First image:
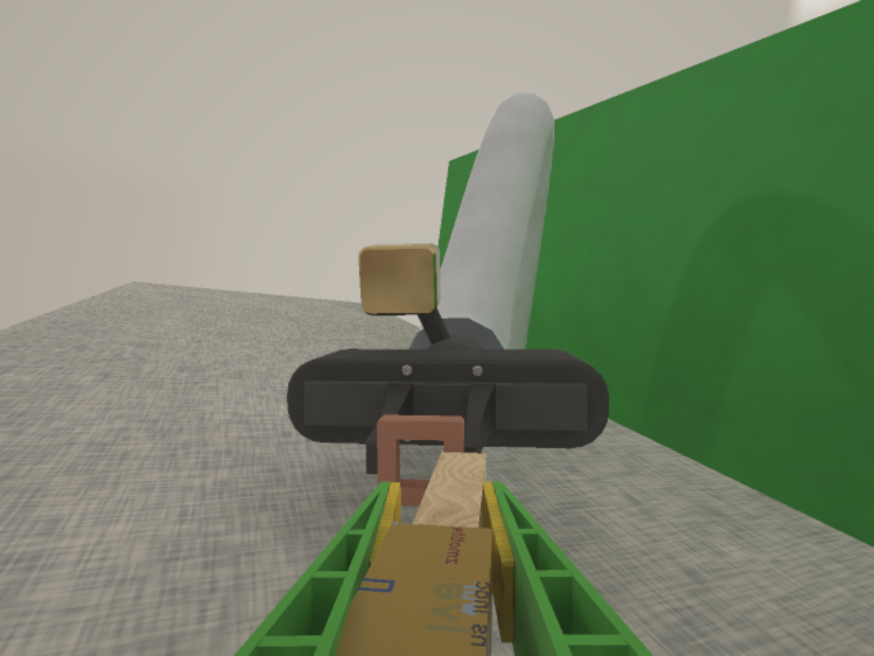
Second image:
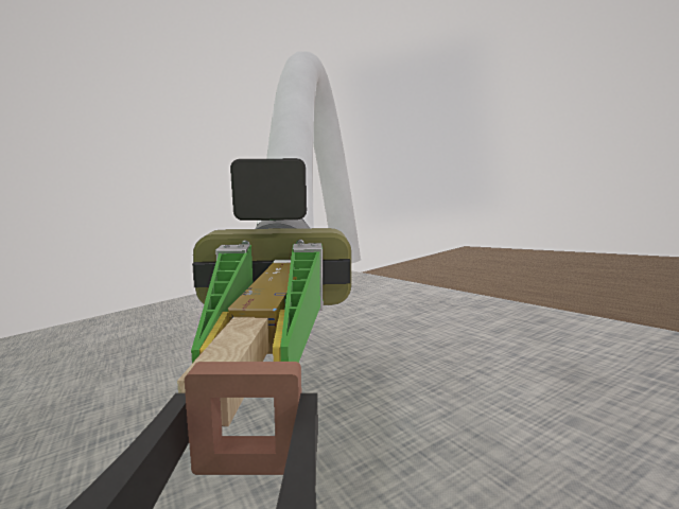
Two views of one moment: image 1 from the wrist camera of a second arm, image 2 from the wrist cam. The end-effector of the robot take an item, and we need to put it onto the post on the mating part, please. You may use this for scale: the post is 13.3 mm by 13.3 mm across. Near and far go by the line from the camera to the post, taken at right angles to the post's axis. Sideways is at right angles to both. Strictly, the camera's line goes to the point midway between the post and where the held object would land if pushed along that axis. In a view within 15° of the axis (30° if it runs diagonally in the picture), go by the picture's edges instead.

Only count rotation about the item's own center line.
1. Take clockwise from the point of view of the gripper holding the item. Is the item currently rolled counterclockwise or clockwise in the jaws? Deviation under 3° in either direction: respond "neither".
neither
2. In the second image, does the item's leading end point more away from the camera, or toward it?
away
